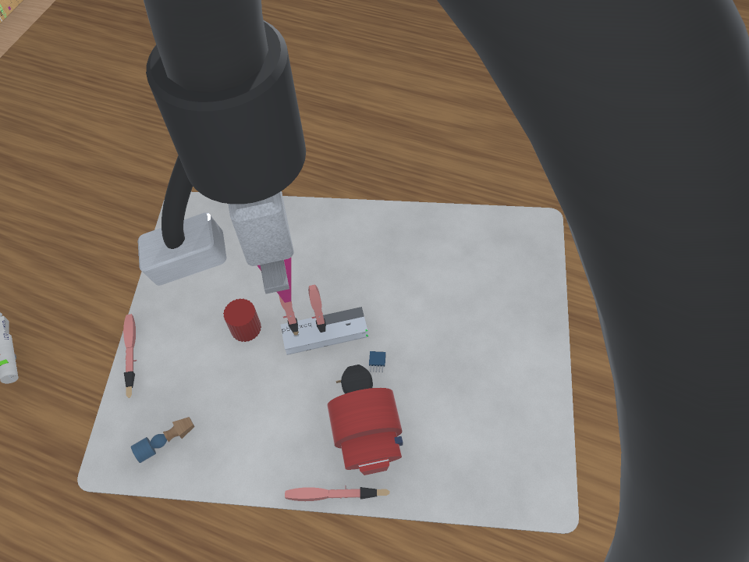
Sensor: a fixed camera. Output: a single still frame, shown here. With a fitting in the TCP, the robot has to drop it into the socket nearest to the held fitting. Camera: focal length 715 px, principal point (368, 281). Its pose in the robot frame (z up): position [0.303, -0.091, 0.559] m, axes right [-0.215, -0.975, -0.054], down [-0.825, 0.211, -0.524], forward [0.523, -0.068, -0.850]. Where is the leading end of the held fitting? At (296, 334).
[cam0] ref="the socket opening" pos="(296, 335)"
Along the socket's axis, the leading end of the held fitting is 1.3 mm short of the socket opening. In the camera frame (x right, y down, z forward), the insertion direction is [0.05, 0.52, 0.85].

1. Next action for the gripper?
It's lined up and straight, so guide it straight in.
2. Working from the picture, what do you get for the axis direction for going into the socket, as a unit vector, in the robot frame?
[0.00, 0.00, -1.00]
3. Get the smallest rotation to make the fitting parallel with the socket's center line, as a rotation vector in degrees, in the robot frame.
[0, 0, 0]
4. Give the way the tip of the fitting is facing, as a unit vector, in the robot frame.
[0.00, 0.00, -1.00]
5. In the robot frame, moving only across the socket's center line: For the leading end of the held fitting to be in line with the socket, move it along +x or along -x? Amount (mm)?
0.0 mm
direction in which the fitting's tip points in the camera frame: [0.05, 0.52, 0.85]
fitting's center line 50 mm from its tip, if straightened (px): (287, 306)
